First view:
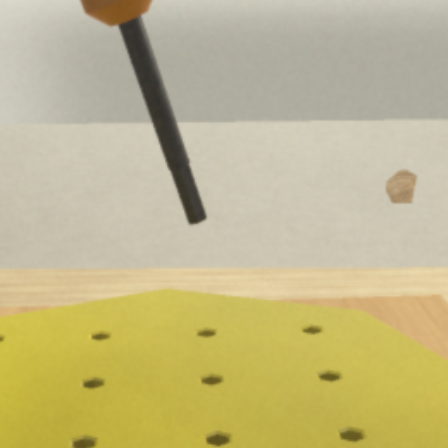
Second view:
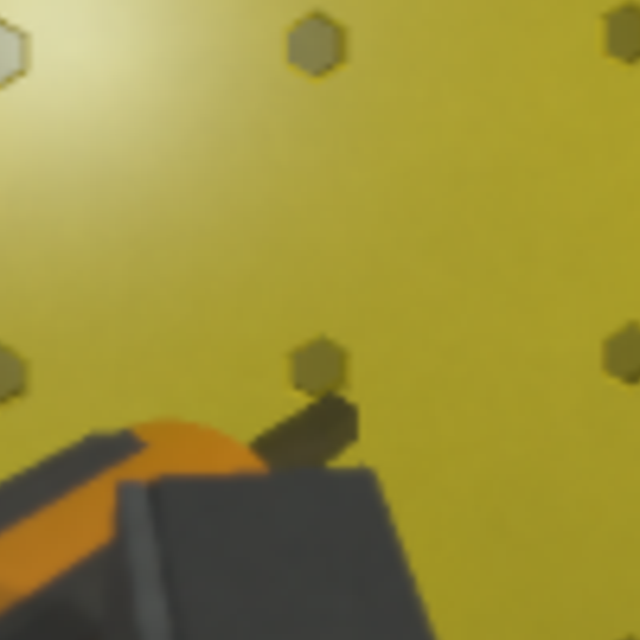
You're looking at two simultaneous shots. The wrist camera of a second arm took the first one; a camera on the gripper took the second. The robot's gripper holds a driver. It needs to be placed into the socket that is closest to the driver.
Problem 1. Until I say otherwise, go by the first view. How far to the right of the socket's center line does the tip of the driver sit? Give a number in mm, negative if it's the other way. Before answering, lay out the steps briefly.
Tip at (198, 220), socket at (211, 379)
Gap along the axis ≈ 30.8 mm
Pushed straight in, it lands at (200, 377)
Its miss has a component of 10.7 px to the left
Scale that way ≈ 5.04 px/mm
Offset = 10.7 / 5.04 = 2.1 mm
So: -2.1

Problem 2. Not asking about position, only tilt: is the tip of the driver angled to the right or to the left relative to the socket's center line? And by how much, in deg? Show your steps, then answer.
Tip at (198, 220)
30 mm back along its center line: (137, 44)
If it were straight, that would be at (195, 32)
The difference has a component of 57.7 px to the left
At about 6.21 px/mm, that's 57.7 / 6.21 = 9.3 mm
Its back end leans asin(9.3 / 30) = 18° that way, so its tip points to the right
So: right, 18°

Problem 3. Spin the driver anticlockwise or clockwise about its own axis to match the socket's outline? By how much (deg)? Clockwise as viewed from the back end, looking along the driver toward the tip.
Can't tell exactly from this view: probably between 25° clockwise and 4° anticlockwise. A closer look or another angle would help.

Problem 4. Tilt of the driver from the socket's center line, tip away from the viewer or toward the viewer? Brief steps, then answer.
If it were straight, the driver would be seen about 75° from end-on
It's seen about 74° from end-on
Its back end leans 75 - 74 = 1° toward the viewer, so its tip points away from the viewer
So: away
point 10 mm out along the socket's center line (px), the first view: (210, 331)
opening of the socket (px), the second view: (318, 371)
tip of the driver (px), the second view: (332, 421)
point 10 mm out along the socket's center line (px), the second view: (332, 390)
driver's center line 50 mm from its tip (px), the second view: (88, 604)
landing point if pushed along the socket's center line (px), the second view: (289, 359)

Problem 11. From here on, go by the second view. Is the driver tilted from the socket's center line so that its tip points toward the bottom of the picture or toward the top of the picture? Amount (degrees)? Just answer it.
up, 1°
